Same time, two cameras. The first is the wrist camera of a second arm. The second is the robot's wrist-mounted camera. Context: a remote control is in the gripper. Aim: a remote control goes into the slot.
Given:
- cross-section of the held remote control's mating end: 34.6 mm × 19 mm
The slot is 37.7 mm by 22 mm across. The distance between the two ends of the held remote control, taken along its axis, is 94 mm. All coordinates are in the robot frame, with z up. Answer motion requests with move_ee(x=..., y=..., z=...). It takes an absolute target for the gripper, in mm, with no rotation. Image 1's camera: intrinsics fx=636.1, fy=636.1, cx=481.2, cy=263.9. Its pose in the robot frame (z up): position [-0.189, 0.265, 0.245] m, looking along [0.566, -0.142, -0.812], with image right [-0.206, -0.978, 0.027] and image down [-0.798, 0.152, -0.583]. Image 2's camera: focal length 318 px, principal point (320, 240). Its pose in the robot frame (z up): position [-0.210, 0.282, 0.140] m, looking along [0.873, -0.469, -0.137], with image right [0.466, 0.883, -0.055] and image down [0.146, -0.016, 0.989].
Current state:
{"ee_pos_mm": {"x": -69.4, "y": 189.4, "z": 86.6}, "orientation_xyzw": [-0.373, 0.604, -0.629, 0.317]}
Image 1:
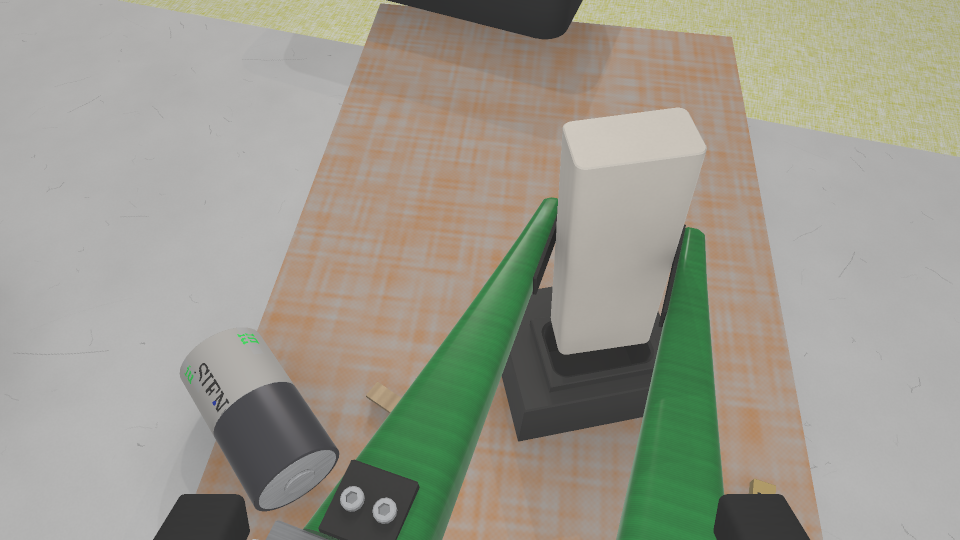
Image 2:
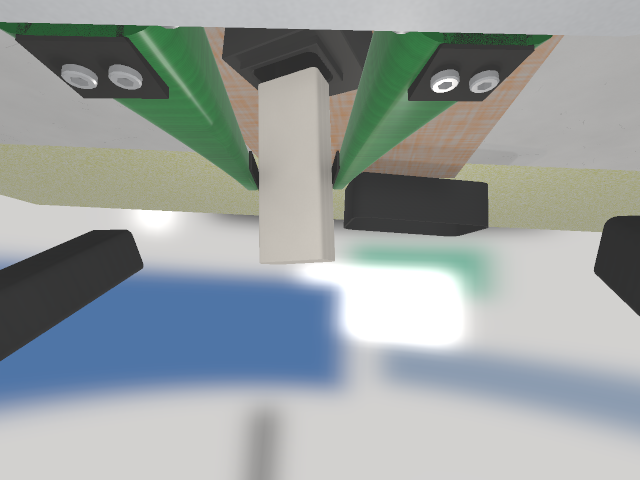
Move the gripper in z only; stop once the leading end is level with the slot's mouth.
move_ee(x=-69.4, y=189.4, z=84.9)
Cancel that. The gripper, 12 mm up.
move_ee(x=-69.4, y=189.4, z=98.6)
